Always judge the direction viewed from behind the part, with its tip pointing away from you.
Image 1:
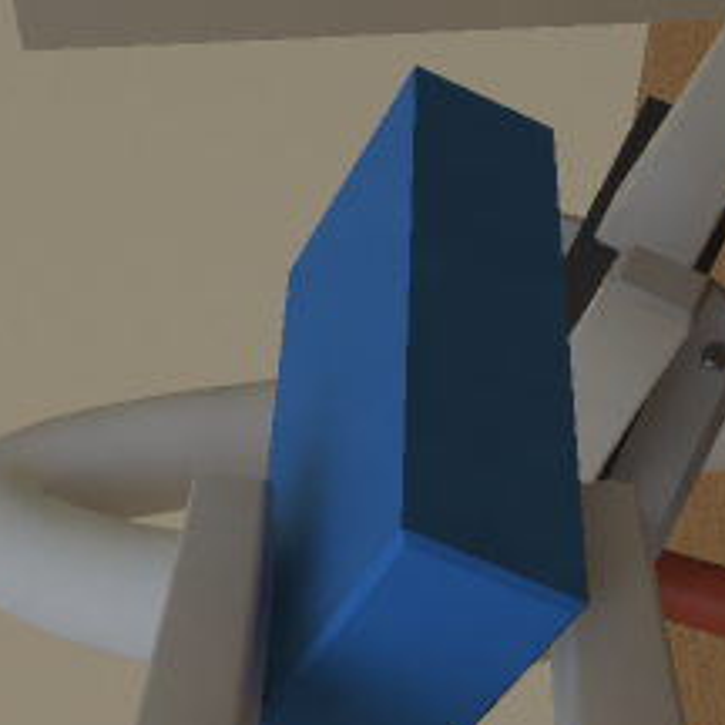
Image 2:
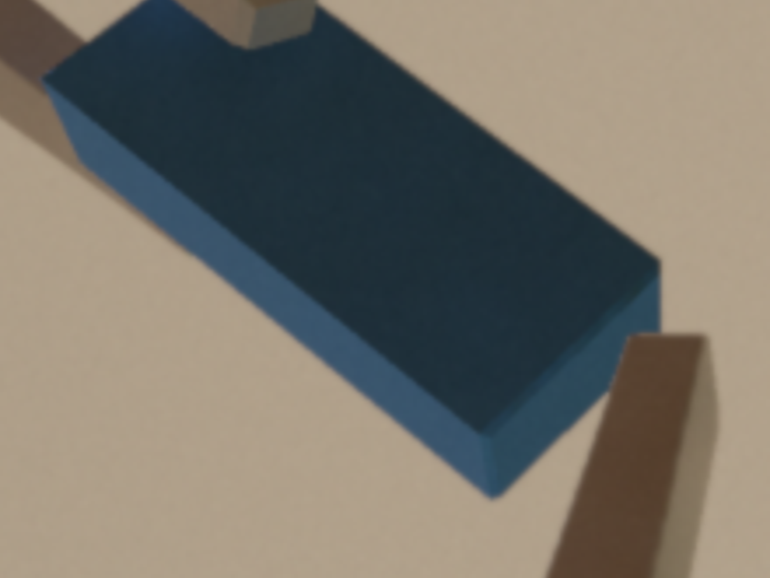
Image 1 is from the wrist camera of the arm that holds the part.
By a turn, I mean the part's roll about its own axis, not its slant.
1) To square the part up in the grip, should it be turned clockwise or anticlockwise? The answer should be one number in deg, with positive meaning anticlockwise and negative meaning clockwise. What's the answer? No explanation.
28
